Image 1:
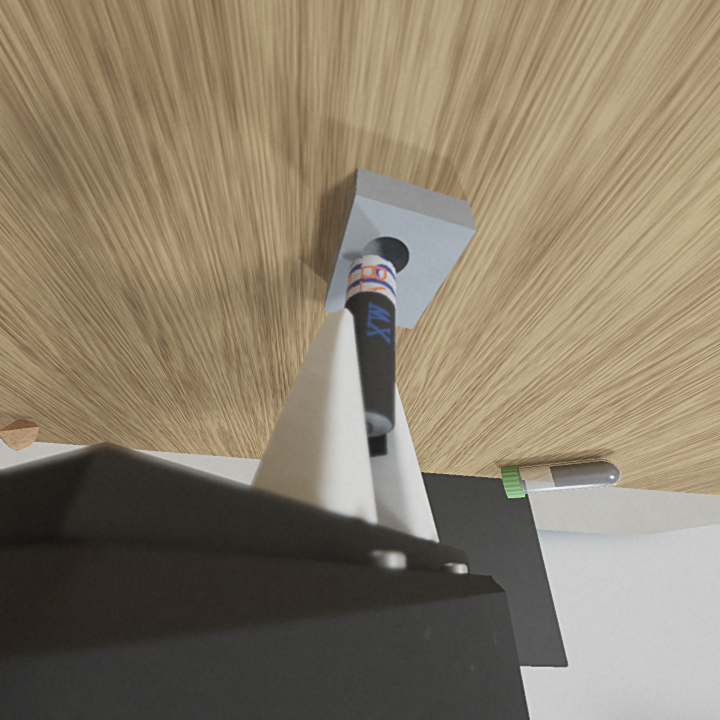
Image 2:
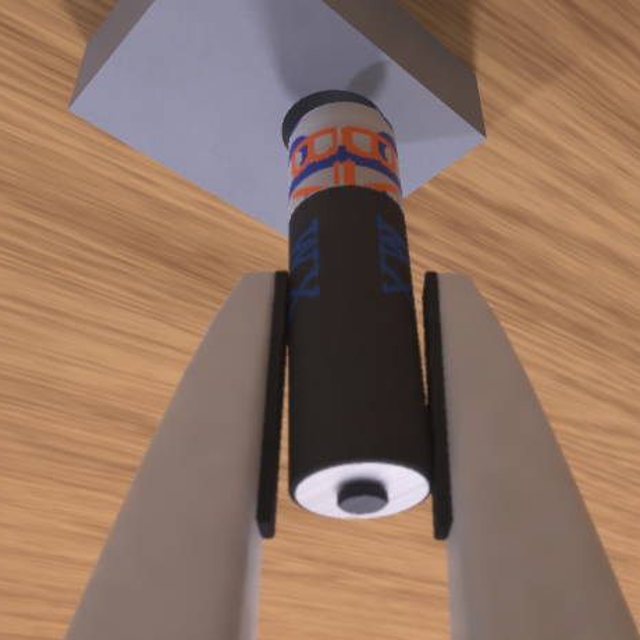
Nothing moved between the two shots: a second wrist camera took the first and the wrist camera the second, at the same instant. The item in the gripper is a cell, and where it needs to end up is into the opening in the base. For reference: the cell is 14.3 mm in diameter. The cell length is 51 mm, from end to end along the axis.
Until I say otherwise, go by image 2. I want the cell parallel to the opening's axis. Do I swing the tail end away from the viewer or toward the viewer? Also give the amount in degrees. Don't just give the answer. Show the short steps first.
Tip at [342, 143]
50 mm back along its center line: [362, 492]
If it were straight, that would be at [347, 496]
The difference has a component of 3.3 px toward the viewer
At about 4.06 px/mm, that's 3.3 / 4.06 = 0.8 mm
Its tail end leans asin(0.8 / 50) = 1° that way, so its tip points away from the viewer
Answer: 1° away
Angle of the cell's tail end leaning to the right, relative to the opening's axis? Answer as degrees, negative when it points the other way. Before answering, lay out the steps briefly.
Tip at [342, 143]
50 mm back along its center line: [362, 492]
If it were straight, that would be at [347, 496]
The difference has a component of 14.5 px to the right
At about 10.32 px/mm, that's 14.5 / 10.32 = 1.4 mm
Its tail end leans asin(1.4 / 50) = 2° that way, so its tip points to the left
Answer: +2
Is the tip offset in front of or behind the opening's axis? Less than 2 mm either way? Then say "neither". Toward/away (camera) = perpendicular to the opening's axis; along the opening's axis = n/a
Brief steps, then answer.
Image 2: tip at [342, 143], opening at [334, 133]
Image 1: tip at [372, 273], opening at [385, 257]
Let g be the gap along the axis, d the offset away from image 2's camera, and s the offset to the right in image 2
s ≈ 1.0 mm
In image 2 it looks 1.3 mm out along the axis: 0.66 g + 0.75 d - 0.01 s = 1.3
In image 1 it looks 4.6 mm out along the axis: 0.62 g - 0.31 d - 0.72 s = 4.6
Solving: g = 6.6 mm, d = -4.0 mm
Answer: in front
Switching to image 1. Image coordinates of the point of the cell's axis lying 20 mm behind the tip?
[368, 322]
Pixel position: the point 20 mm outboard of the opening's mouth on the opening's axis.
[385, 303]
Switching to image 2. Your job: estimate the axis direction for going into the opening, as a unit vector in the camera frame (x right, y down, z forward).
[-0.02, -0.83, 0.56]
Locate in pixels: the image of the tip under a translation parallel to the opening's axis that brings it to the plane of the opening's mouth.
[341, 110]
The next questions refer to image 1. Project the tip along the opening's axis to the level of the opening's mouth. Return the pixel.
[372, 259]
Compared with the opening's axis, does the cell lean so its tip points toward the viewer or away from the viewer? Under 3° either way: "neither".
neither
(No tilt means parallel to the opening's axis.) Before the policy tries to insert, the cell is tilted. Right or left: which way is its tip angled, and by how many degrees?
Right, 2 degrees
